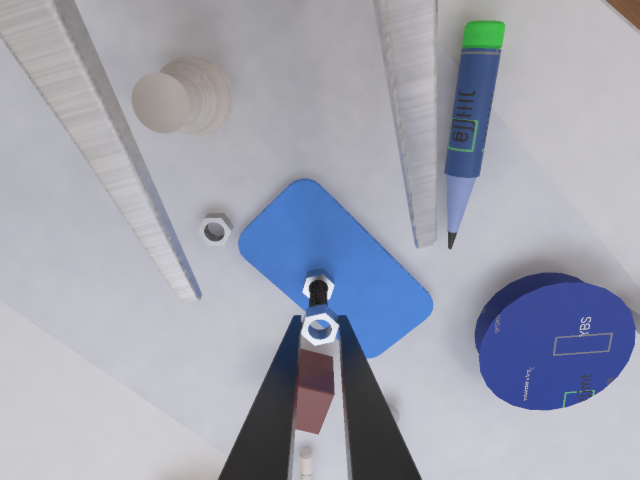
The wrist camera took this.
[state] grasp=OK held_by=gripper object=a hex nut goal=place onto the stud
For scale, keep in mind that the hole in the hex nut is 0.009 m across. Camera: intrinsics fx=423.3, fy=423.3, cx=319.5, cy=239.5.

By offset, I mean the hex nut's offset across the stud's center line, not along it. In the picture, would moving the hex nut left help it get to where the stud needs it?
Yes
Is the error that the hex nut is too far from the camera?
No
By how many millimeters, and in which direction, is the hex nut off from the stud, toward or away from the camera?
1.1 mm toward the camera
